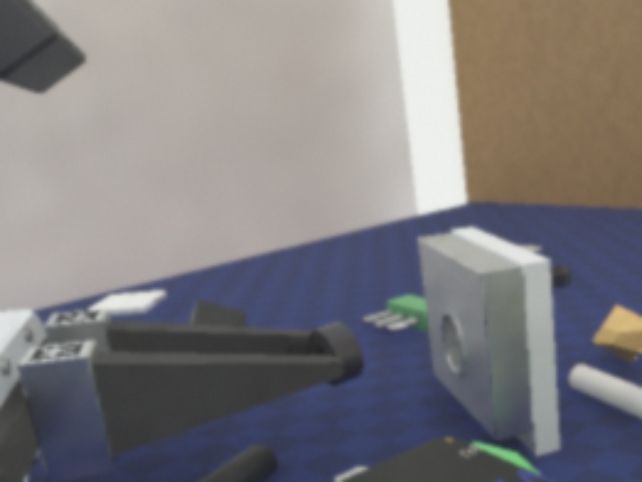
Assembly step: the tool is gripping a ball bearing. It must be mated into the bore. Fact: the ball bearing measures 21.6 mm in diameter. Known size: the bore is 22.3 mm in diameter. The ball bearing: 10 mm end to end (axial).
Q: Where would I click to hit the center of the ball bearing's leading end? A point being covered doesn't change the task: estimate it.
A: x=347, y=350
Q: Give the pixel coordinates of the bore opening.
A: x=451, y=343
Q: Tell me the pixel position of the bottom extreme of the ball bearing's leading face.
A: x=357, y=377
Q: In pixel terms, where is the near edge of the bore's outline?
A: x=459, y=342
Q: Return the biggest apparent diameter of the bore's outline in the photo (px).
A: 56 px
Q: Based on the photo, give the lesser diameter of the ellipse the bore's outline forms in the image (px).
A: 15 px
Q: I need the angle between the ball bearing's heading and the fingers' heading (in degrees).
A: 21.1 deg
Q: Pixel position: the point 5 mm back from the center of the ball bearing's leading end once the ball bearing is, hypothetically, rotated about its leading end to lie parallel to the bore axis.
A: x=333, y=352
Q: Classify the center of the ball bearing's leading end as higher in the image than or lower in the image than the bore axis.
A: higher
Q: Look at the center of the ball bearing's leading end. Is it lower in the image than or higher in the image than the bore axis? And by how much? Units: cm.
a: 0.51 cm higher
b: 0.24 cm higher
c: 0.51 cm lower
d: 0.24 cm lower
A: a
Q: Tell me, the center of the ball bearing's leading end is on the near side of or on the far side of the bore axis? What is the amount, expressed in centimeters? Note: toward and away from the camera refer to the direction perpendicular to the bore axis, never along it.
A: Can't tell exactly from this view: probably between 1.50 cm to the near side and 0.10 cm to the far side. A closer look or another angle would help.
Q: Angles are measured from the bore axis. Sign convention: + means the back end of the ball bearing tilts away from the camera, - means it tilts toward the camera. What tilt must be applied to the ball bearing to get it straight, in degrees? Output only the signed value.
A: +18.3
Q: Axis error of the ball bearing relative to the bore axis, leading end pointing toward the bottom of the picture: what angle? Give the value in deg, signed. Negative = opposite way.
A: -8.2
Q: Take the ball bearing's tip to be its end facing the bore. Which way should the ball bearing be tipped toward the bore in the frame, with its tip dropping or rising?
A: dropping
